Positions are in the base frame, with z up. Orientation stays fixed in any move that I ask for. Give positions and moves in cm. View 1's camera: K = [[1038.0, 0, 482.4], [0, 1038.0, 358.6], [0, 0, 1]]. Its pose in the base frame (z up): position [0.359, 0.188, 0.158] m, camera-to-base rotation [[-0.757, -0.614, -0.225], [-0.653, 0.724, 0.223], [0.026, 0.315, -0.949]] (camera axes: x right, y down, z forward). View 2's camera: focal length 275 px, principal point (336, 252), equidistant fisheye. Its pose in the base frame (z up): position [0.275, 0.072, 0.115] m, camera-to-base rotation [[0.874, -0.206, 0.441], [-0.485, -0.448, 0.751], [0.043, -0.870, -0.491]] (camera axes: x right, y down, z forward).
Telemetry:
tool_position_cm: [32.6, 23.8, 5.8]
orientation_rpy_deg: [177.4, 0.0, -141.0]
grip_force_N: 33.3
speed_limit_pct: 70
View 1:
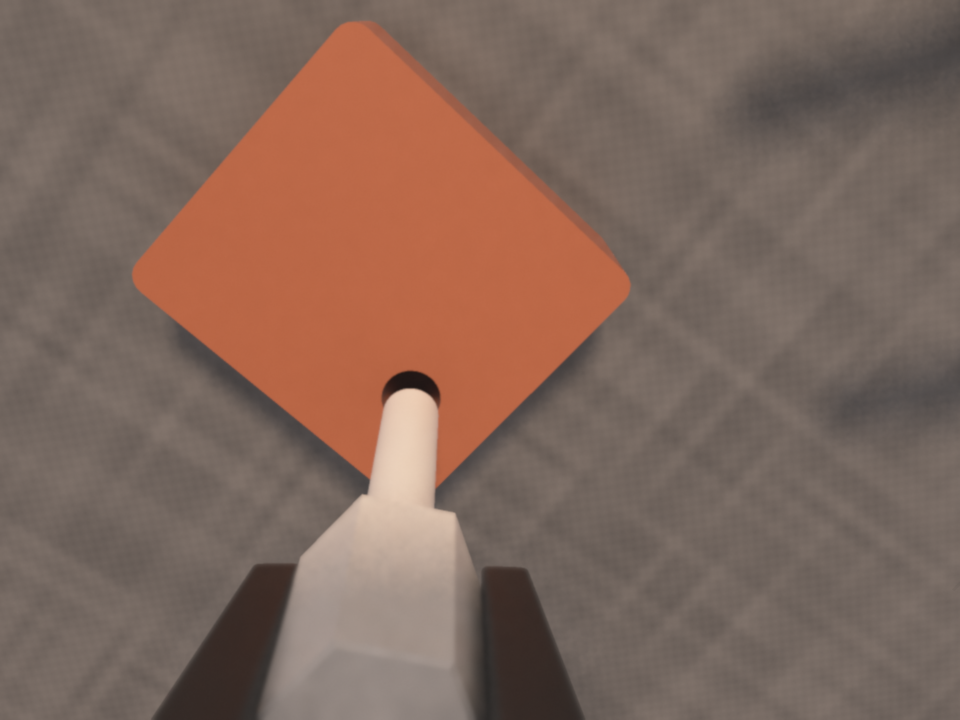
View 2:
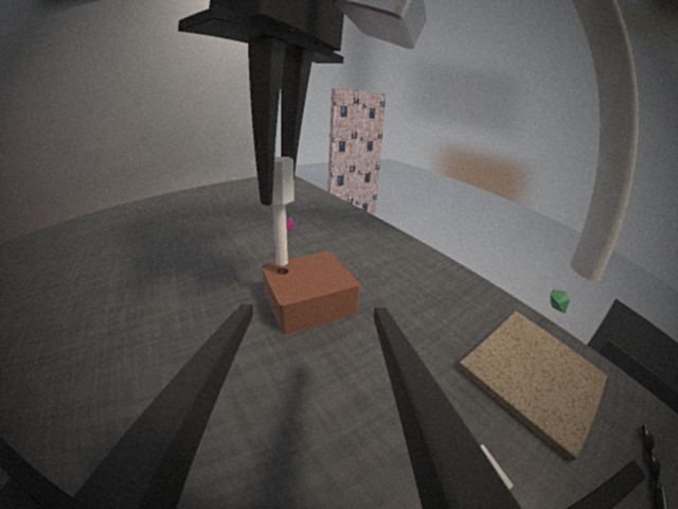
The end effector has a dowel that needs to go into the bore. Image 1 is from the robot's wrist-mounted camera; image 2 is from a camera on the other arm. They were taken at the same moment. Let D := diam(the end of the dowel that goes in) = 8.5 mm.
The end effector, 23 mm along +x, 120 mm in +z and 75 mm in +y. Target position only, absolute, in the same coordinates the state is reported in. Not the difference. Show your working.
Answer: Now at [32.6, 23.8, 5.8]
Move by [2.3, 7.5, 12.0]
x: 32.6 + 2.3 = 34.9
y: 23.8 + 7.5 = 31.3
z: 5.8 + 12.0 = 17.8
Answer: [34.9, 31.3, 17.8]
